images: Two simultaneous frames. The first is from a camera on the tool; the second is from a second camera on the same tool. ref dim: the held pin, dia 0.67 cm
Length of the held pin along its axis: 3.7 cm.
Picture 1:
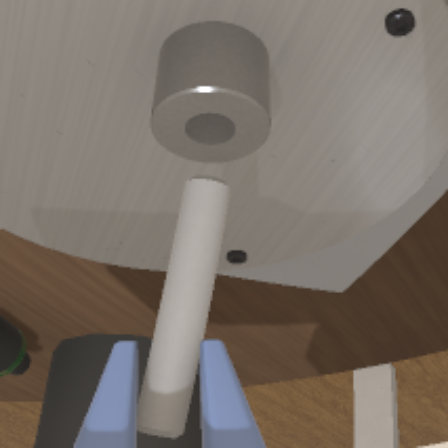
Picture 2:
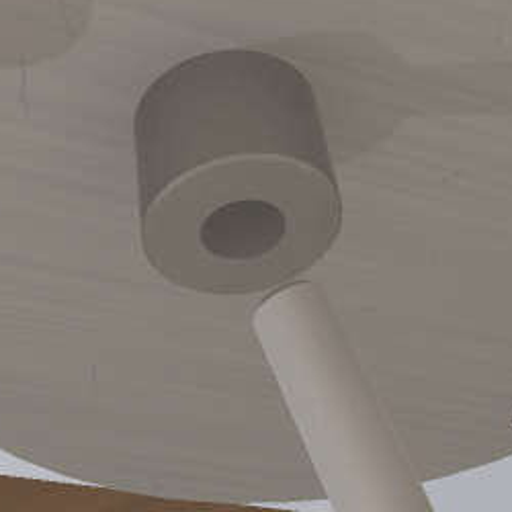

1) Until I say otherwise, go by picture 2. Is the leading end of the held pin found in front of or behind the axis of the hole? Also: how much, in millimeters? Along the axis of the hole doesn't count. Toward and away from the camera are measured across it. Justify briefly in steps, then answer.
Picture 2: tip at x=285, y=297, hole at x=243, y=230
Picture 1: tip at x=209, y=181, hole at x=210, y=129
Let g be the gap along the axis, d the offset away from picture 2's camera, and s the offset to the right in picture 2
s ≈ 2.6 mm
In picture 2 it looks 6.1 mm out along the axis: 0.76 g + 0.66 d - 0.01 s = 6.1
In picture 1 it looks 0.3 mm across the axis (right is positive): -0.95 d + 0.31 s = 0.3
Solving: g = 7.6 mm, d = 0.5 mm
=> Behind, 0.5 mm

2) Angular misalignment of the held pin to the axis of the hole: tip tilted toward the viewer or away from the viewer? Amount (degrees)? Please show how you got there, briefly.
If it were straight, the held pin would be seen about 52° from end-on
It's seen about 64° from end-on
Its back end leans 64 - 52 = 12° away from the viewer, so its tip points toward the viewer
=> Toward, 12°

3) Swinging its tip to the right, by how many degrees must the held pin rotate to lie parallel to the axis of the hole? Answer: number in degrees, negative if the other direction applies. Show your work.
Tip at x=285, y=297
10 mm back along its center line: x=335, y=405
If it were straight, that would be at x=305, y=403
The difference has a component of 29.9 px to the right
At about 12.83 px/mm, that's 29.9 / 12.83 = 2.3 mm
Its back end leans asin(2.3 / 10) = 13° that way, so its tip points to the left
=> 13

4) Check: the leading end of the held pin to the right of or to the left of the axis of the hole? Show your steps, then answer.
Tip at x=285, y=297, hole at x=243, y=230
Gap along the axis ≈ 7.6 mm
Pushed straight in, it lands at x=272, y=228
Its miss has a component of 29.0 px to the right
Scale that way ≈ 11.28 px/mm
Offset = 29.0 / 11.28 = 2.6 mm
=> Right
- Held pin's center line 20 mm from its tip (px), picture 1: x=183, y=315
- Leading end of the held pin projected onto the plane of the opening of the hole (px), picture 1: x=211, y=140
